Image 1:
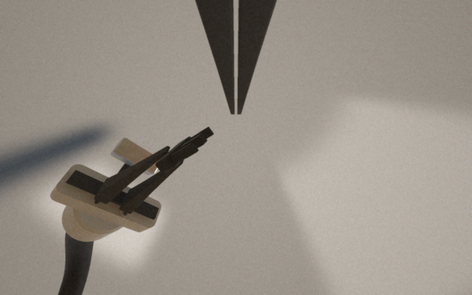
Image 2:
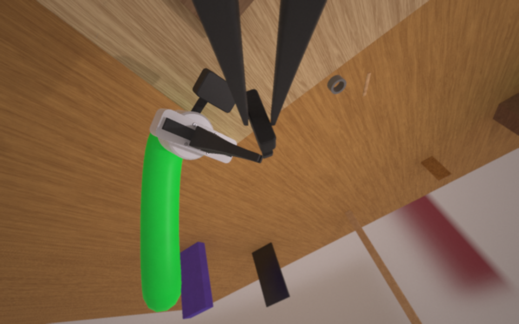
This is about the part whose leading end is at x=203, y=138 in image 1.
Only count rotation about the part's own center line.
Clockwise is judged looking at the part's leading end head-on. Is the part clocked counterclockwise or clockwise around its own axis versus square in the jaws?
clockwise
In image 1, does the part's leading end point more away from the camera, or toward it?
toward
